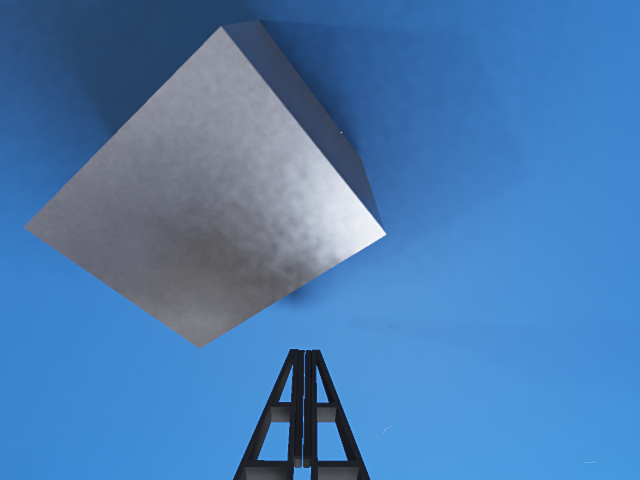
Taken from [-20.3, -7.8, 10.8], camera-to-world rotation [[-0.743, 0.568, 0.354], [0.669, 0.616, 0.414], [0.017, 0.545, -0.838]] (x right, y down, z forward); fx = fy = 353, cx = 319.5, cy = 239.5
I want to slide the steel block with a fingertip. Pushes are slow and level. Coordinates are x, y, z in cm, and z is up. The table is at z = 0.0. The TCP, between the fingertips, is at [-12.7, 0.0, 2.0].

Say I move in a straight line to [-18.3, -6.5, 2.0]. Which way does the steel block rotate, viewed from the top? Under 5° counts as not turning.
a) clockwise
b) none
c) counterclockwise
c

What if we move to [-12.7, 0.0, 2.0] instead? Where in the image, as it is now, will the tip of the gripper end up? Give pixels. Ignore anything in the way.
[305, 354]

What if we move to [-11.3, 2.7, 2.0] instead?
[324, 401]

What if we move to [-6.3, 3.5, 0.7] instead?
[261, 424]

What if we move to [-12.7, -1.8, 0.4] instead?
[275, 299]
